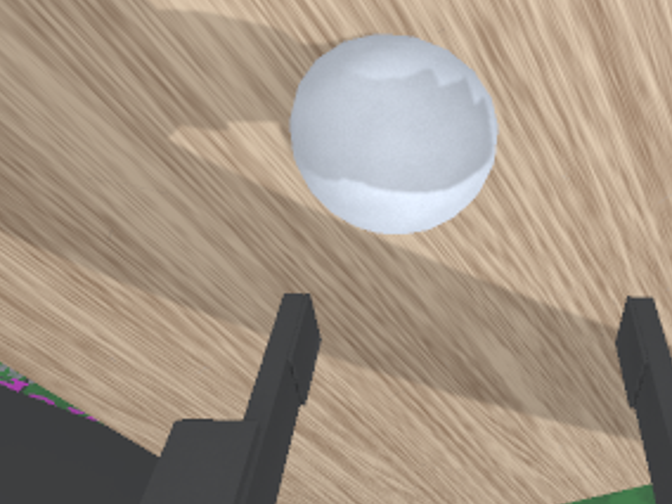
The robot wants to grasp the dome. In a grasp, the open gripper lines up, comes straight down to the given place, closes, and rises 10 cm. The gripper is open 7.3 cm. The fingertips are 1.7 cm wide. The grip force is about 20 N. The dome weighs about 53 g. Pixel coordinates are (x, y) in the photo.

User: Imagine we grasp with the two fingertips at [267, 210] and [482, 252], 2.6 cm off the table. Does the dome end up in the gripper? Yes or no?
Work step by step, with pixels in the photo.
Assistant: Way in: clear.
The fingers overlap it by 0.6 cm from their tips.
They meet a corner or a slope.
That's too steep for friction to hold.
Answer: No
